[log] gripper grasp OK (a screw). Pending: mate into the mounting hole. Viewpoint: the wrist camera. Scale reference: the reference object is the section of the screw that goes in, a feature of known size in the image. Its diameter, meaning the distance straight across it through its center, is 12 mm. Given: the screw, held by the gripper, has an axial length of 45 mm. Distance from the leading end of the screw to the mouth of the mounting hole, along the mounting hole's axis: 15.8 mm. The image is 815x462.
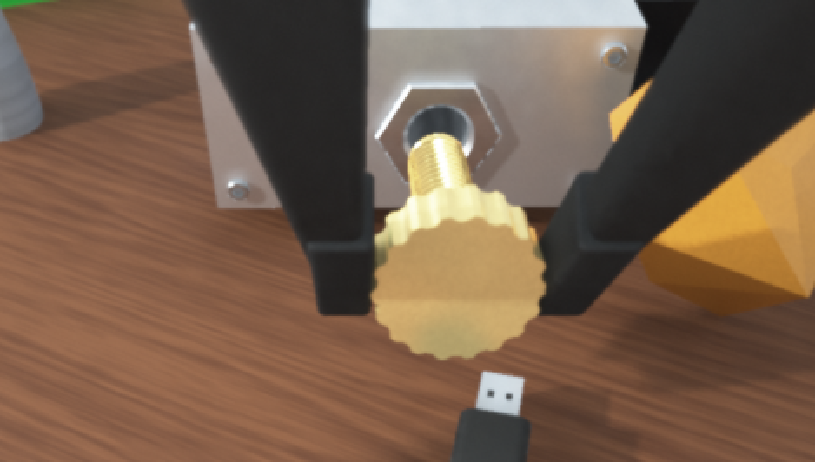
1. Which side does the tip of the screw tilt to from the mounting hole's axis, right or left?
Left

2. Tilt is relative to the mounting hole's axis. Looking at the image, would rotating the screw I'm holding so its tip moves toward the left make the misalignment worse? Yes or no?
Yes

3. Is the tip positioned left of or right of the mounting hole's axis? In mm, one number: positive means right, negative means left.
-0.9

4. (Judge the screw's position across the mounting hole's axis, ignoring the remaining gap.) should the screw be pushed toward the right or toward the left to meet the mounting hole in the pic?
toward the right

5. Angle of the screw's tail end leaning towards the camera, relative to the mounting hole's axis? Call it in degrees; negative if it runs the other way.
5

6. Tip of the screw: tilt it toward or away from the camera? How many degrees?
Toward, 5°

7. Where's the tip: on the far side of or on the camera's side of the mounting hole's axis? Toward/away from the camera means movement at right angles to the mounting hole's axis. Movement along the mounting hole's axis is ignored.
Camera's side
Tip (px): (436, 160)
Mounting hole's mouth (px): (438, 137)
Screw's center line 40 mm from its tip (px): (455, 274)
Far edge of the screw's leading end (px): (439, 185)
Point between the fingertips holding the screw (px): (450, 284)
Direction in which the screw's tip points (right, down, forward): [-0.01, -0.70, 0.71]
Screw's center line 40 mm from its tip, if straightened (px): (450, 290)
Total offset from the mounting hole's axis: 4.8 mm
